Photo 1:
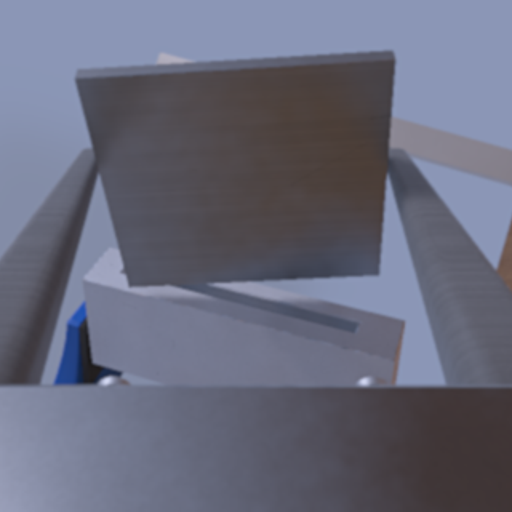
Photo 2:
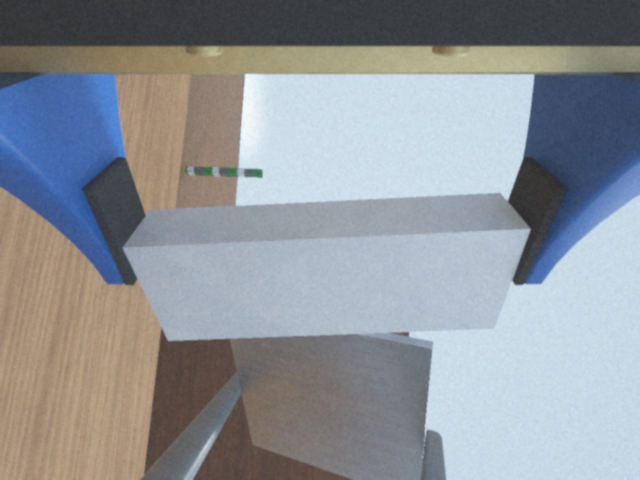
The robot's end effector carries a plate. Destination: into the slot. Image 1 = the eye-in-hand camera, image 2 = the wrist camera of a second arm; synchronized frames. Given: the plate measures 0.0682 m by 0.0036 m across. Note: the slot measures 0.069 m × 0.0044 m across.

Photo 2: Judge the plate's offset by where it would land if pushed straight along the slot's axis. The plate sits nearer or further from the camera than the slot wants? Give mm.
Further, 1.8 mm.

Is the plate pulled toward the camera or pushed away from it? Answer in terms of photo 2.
pushed

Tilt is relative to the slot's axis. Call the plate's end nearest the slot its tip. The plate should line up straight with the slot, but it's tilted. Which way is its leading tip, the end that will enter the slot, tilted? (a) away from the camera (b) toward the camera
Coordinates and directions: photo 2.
a

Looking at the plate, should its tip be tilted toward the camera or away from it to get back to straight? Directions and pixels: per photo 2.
toward

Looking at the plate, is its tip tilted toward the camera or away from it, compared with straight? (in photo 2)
away

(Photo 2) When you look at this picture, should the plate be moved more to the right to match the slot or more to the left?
right

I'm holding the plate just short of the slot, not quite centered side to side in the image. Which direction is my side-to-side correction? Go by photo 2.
Rightward.
